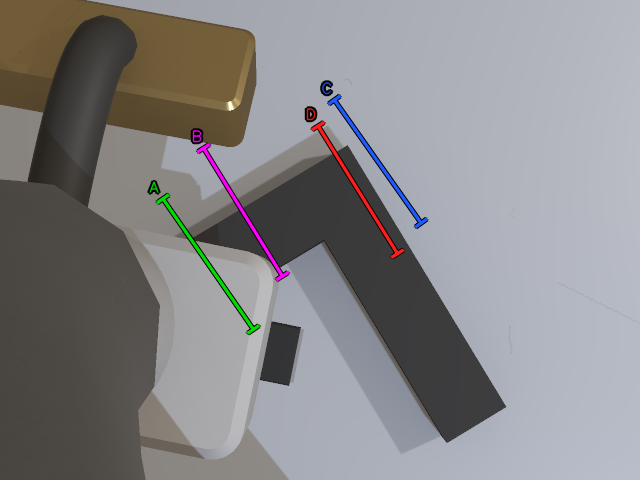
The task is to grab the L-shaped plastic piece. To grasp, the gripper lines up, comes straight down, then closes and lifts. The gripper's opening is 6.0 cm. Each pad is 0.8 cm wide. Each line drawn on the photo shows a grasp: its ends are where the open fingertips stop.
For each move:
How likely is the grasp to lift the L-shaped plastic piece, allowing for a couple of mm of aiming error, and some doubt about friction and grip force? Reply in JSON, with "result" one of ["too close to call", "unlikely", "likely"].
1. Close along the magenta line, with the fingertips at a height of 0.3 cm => {"result": "likely"}
